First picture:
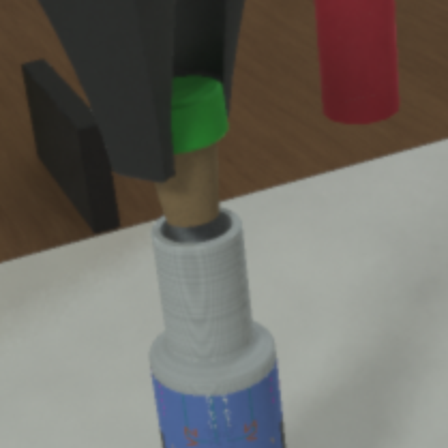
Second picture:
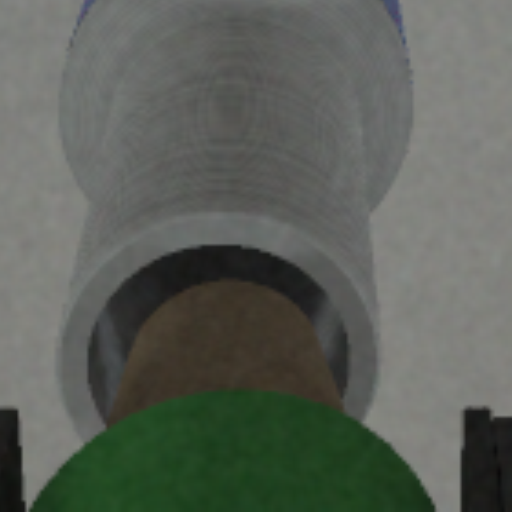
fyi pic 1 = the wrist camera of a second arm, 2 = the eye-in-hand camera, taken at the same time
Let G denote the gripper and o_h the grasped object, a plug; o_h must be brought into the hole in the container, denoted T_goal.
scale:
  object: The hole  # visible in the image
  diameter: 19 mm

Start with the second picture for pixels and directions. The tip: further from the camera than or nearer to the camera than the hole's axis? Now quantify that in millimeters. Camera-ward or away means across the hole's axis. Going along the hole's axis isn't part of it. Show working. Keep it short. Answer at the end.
The second picture: tip at (225, 374), hole at (218, 364)
The first picture: tip at (192, 215), hole at (196, 225)
Let g be the gap along the axis, d the offset away from the second picture's camera, and s the offset to the right in the second picture
s ≈ 0.5 mm
In the second picture it looks 0.6 mm out along the axis: 0.58 g + 0.82 d = 0.6
In the first picture it looks 2.7 mm out along the axis: 0.89 g - 0.26 d + 0.38 s = 2.7
Solving: g = 2.5 mm, d = -1.0 mm
Final answer: 1.0 mm nearer
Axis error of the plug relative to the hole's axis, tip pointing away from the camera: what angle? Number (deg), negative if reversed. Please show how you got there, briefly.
If it were straight, the plug would be seen about 36° from end-on
It's seen about 31° from end-on
Its rear end leans 36 - 31 = 5° nearer to the camera, so its tip points further from the camera
Final answer: 5
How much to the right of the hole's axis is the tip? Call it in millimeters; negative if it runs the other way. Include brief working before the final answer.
Tip at (225, 374), hole at (218, 364)
Gap along the axis ≈ 2.5 mm
Pushed straight in, it lands at (227, 351)
Its miss has a component of 7.5 px to the right
Scale that way ≈ 13.88 px/mm
Offset = 7.5 / 13.88 = 0.5 mm
Final answer: 0.5
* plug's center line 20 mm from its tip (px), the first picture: (180, 143)
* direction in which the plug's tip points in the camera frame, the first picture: [0.19, 0.92, 0.35]
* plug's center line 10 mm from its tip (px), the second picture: (227, 463)
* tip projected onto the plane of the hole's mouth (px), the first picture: (193, 224)
